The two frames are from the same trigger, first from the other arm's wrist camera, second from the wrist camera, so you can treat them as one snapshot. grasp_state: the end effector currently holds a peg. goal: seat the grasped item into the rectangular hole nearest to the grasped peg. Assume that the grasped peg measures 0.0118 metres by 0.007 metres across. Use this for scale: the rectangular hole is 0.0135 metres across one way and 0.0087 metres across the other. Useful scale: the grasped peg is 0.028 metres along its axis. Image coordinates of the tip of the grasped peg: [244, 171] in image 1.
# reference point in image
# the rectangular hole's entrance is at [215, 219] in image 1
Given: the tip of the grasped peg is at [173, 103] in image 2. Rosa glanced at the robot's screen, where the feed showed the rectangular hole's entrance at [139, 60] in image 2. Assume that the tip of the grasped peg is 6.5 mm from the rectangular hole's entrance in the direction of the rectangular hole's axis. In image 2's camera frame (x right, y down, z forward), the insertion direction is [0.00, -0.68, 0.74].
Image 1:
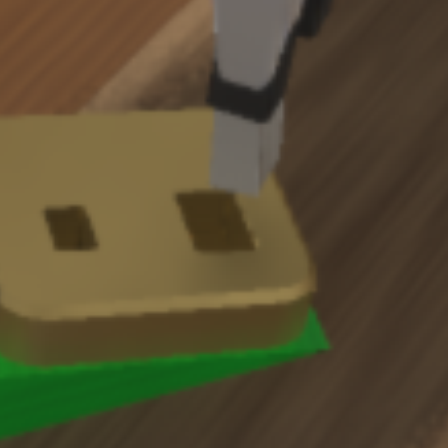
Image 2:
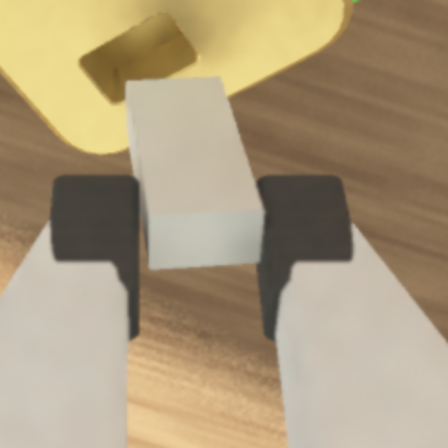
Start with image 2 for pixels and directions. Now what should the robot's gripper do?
Tilt the peg's rear end 5.7 degrees left and 6.0 degrees farther from the camera, pivoting on its leading end. Roll it 33.2 degrees counterclockwise, as seen from its rear end. Move the peg 4 mm left and 2 mm closer to the camera. Then guide it straight in.
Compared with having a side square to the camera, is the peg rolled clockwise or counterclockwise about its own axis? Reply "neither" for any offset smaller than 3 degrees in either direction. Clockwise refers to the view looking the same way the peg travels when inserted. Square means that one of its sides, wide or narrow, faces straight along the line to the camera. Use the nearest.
clockwise
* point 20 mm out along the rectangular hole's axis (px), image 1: [236, 105]
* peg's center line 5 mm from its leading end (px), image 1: [247, 140]
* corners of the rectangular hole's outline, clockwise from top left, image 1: [174, 191], [232, 188], [257, 248], [198, 252]
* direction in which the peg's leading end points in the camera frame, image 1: [-0.11, 0.83, 0.54]
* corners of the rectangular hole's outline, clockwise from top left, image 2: [76, 61], [165, 11], [201, 60], [114, 106]
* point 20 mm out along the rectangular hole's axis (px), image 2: [139, 160]
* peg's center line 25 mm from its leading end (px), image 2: [201, 223]
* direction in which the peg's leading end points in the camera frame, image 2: [-0.10, -0.59, 0.80]
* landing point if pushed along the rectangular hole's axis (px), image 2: [172, 73]
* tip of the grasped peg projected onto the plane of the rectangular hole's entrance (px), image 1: [237, 207]
